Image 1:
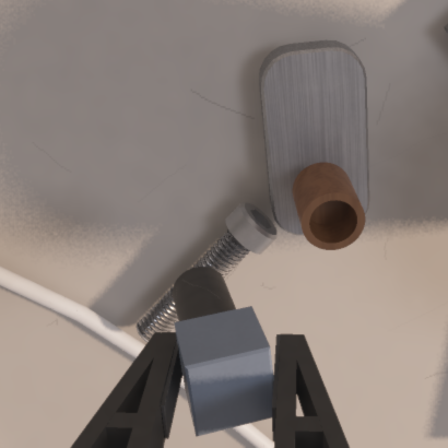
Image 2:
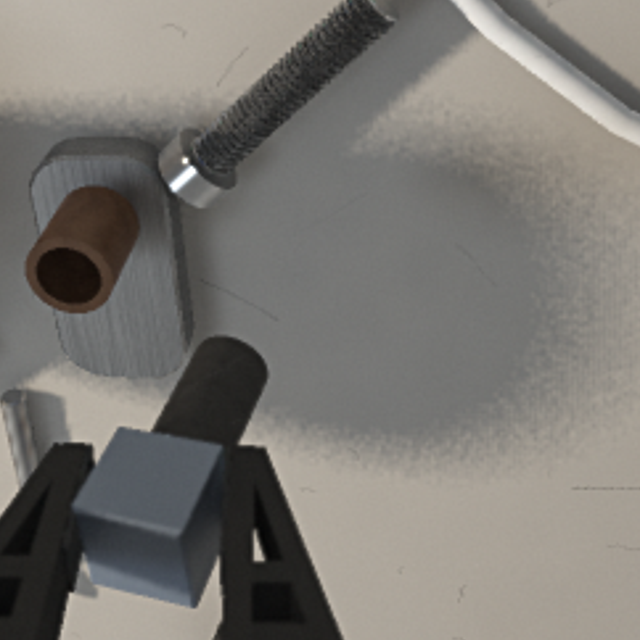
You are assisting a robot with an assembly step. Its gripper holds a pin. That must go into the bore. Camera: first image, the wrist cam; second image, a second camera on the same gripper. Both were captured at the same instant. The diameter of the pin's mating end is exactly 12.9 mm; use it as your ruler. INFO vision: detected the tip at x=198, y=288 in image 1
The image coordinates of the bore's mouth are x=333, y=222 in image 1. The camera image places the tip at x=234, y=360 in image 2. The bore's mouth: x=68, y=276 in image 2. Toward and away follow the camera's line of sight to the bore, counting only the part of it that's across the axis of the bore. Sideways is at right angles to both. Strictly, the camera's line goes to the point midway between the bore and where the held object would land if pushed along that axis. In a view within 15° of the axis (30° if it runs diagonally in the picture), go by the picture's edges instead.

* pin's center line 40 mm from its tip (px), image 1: x=231, y=387
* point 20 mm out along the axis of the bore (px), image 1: x=346, y=259
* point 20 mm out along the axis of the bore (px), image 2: x=34, y=338
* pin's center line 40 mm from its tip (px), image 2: x=138, y=549
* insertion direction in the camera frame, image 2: [0.17, -0.51, 0.84]
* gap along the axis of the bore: 24.4 mm
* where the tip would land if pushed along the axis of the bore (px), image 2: x=255, y=280
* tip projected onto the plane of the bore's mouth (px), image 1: x=198, y=238
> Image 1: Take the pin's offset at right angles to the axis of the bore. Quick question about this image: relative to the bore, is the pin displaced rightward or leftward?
It's displaced leftward.
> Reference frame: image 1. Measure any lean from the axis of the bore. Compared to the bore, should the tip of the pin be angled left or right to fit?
Right.
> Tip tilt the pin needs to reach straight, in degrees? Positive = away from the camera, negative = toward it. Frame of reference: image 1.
-3°
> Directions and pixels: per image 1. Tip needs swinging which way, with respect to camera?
Toward the camera.
